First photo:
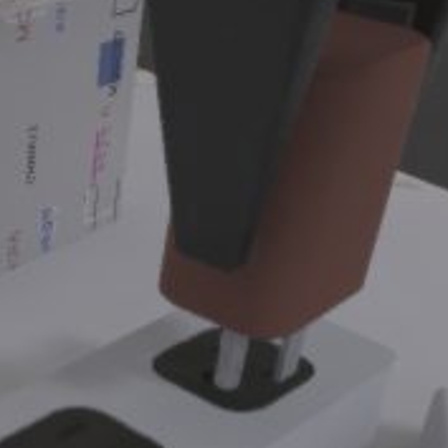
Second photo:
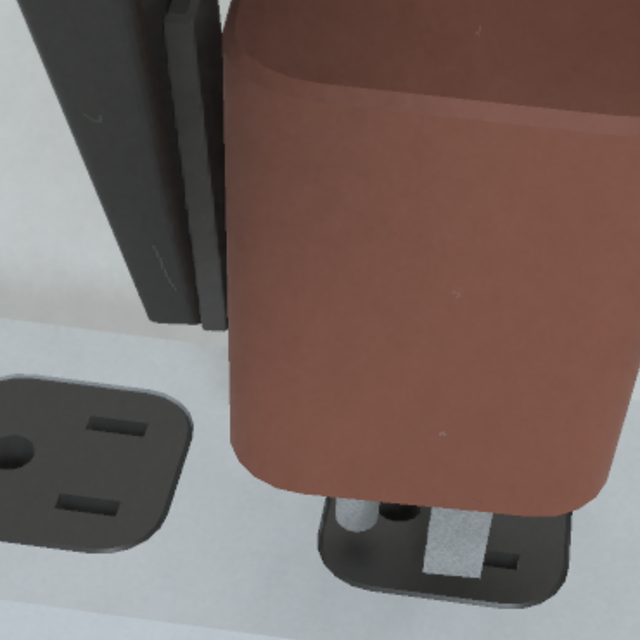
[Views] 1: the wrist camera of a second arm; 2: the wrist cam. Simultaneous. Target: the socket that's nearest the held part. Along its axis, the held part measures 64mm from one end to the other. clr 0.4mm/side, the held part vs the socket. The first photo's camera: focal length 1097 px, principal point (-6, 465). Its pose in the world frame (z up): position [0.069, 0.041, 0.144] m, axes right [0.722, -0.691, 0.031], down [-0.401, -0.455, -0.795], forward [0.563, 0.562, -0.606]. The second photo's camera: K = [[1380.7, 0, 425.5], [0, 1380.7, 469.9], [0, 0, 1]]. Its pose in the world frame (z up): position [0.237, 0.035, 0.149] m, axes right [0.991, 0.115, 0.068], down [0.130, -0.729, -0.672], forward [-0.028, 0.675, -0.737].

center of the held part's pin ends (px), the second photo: (408, 523)
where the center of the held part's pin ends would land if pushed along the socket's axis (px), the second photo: (407, 537)
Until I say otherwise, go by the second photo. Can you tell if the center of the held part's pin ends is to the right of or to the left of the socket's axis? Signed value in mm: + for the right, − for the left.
-4.4
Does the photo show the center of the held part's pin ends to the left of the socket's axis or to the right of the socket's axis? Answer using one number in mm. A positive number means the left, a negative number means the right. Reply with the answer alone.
4.4
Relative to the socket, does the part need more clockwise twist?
Yes.
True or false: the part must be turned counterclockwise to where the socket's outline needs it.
False
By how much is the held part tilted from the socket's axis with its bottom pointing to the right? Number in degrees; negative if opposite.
-1
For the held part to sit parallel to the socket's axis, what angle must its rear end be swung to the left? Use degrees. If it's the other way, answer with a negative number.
1
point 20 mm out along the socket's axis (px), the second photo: (463, 387)
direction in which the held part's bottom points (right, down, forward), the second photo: [-0.09, 0.66, 0.74]
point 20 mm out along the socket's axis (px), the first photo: (250, 277)
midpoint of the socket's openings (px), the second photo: (448, 510)
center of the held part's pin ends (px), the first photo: (242, 373)
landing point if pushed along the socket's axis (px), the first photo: (240, 384)
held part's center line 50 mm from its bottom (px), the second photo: (456, 154)
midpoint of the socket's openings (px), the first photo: (233, 366)
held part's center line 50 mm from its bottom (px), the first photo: (298, 122)
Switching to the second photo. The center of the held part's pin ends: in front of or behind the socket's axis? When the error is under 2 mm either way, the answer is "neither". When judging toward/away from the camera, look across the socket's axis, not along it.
in front
